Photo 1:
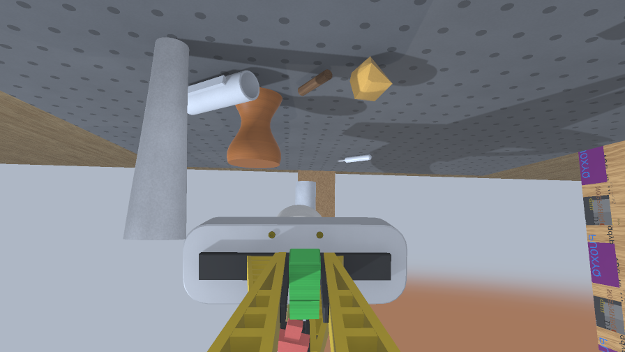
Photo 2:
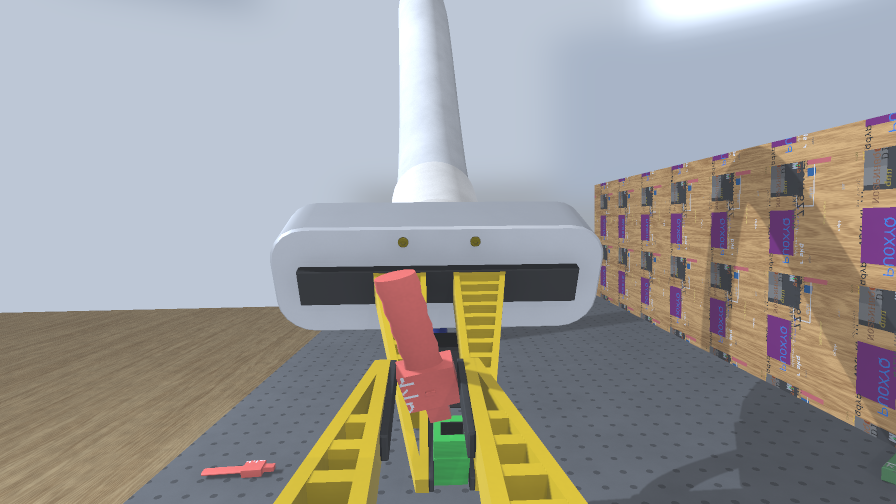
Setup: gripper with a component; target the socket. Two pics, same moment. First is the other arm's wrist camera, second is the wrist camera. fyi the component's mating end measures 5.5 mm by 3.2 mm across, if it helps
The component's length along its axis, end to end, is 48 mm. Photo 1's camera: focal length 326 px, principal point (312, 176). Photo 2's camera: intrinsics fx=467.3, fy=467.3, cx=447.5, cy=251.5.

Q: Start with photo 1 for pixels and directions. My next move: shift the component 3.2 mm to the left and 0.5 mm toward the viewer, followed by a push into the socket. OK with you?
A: No. That move goes the wrong way. Tilt the component's back end 11.5° to the right, pivoting on its tip. Roll it 4.4° clockwise, as seen from its back end. Move the component 3.2 mm to the right and 0.5 mm toward the viewer. Then slide it straight in.
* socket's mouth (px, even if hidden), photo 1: (304, 310)
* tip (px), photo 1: (295, 322)
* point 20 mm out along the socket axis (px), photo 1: (304, 349)
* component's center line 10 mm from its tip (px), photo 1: (290, 342)
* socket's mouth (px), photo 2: (452, 428)
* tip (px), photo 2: (440, 415)
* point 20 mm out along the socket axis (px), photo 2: (454, 381)
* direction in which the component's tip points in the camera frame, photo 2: [0.18, 0.79, 0.59]
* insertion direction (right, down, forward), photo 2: [-0.02, 0.79, 0.61]
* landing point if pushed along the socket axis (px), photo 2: (440, 430)
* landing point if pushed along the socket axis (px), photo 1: (295, 309)
